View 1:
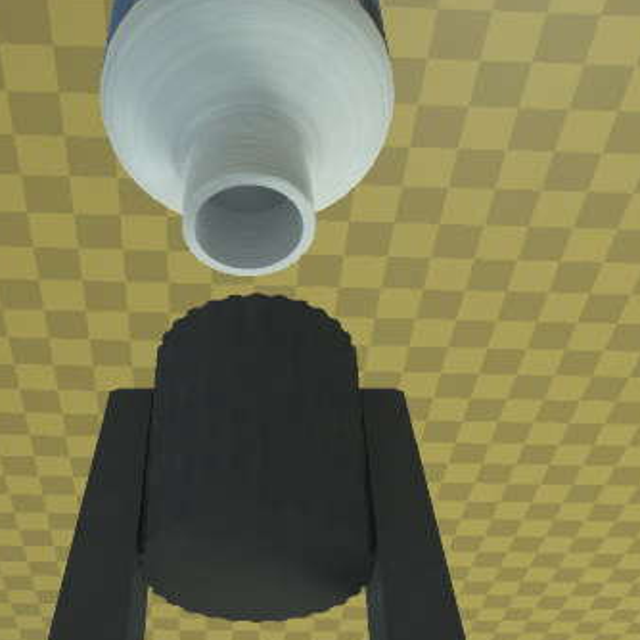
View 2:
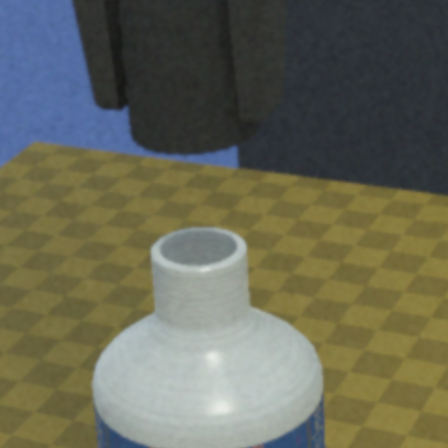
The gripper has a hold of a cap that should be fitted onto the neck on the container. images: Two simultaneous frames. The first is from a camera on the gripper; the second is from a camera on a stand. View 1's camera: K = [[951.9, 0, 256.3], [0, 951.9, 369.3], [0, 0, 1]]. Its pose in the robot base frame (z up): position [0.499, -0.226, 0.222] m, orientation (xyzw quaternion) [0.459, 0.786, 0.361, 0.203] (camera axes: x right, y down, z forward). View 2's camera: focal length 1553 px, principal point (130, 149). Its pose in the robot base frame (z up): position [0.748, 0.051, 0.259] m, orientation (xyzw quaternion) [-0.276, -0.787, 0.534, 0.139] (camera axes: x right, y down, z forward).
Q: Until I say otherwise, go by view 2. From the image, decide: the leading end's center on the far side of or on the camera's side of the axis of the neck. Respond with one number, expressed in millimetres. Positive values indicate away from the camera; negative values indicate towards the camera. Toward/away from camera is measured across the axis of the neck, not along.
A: 0
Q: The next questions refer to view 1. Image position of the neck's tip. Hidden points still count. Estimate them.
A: (248, 228)
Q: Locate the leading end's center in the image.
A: (256, 363)
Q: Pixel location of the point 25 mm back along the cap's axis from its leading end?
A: (256, 533)
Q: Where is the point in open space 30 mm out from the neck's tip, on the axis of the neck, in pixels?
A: (250, 384)
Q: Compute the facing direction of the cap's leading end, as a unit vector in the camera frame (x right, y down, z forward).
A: [0.00, -0.76, 0.65]
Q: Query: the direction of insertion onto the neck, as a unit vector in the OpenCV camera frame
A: [-0.01, -0.75, 0.66]
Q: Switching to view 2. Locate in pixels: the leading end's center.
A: (194, 129)
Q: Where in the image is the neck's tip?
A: (198, 247)
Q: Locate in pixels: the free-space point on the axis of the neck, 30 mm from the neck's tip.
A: (189, 112)
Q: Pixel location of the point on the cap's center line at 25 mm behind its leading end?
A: (184, 10)
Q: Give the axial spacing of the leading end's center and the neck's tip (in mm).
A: 26 mm
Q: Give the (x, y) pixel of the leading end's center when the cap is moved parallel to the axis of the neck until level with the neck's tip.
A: (202, 248)
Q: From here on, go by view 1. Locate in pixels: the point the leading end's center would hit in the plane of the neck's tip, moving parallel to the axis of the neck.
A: (254, 228)
